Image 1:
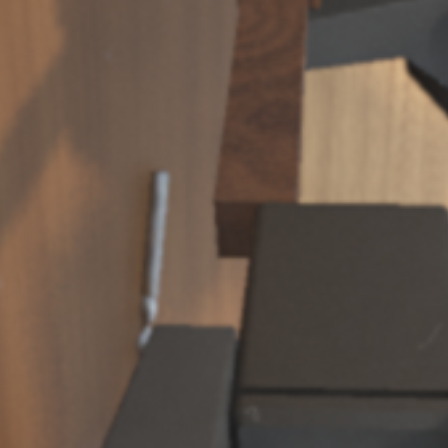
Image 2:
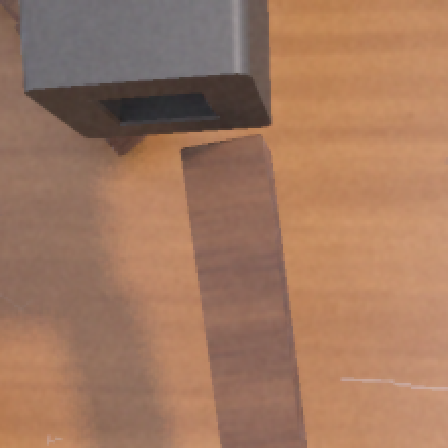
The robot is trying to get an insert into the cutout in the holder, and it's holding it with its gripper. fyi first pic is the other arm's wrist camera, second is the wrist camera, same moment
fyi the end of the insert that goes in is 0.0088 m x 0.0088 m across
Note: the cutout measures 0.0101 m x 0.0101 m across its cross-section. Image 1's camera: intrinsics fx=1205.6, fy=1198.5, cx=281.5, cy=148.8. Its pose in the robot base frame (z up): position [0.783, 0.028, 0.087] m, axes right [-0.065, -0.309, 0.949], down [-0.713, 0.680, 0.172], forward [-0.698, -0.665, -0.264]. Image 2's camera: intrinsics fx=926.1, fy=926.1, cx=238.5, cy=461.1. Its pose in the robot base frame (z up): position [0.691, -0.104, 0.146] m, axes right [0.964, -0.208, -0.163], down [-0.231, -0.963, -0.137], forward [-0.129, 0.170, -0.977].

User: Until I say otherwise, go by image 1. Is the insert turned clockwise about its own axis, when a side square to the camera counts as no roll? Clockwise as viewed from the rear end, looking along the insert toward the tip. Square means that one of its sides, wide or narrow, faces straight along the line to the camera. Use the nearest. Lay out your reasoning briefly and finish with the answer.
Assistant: Across its tip, its midline runs from (215, 230) to (295, 231)
Square to the camera, that would run from (215, 227) to (295, 234)
So it's rolled about 5° clockwise
Answer: yes
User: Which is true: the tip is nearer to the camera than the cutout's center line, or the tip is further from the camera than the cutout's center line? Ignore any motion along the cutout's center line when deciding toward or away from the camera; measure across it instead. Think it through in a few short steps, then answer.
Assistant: Image 1: tip at (255, 230), cutout at (351, 280)
Image 2: tip at (226, 148), cutout at (158, 110)
Let g be the gap along the axis, d the offset away from image 1's camera, and s the offset to the right in image 1
s ≈ -10.9 mm
In image 1 it looks 5.3 mm out along the axis: 0.62 g - 0.78 d - 0.05 s = 5.3
In image 2 it looks 4.1 mm out along the axis: 0.97 g + 0.06 d - 0.23 s = 4.1
Solving: g = 1.9 mm, d = -4.6 mm
Answer: nearer
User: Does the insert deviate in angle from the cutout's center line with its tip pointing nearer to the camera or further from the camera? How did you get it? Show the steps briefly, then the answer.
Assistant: Tip at (255, 230)
30 mm back along its center line: (269, 76)
If it were straight, that would be at (272, 95)
The difference has a component of 19.2 px nearer to the camera
At about 6.67 px/mm, that's 19.2 / 6.67 = 2.9 mm
Its rear end leans asin(2.9 / 30) = 6° that way, so its tip points further from the camera
Answer: further
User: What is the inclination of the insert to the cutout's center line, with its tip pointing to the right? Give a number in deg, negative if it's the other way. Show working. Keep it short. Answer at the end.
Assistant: Tip at (255, 230)
30 mm back along its center line: (269, 76)
If it were straight, that would be at (272, 95)
The difference has a component of 3.7 px to the left
At about 7.69 px/mm, that's 3.7 / 7.69 = 0.5 mm
Its rear end leans asin(0.5 / 30) = 1° that way, so its tip points to the right
Answer: +1
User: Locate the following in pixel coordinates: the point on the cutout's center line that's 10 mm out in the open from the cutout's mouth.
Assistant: (352, 227)
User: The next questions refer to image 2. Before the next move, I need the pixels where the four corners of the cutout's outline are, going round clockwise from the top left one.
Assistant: (94, 101), (199, 93), (215, 118), (122, 125)
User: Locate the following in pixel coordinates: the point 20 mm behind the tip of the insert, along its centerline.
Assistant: (250, 329)
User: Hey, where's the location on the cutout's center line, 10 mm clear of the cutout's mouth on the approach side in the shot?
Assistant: (162, 212)
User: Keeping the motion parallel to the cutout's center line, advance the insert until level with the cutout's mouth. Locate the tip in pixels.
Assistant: (226, 130)
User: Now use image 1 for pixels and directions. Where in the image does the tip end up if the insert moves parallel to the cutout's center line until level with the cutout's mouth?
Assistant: (254, 241)
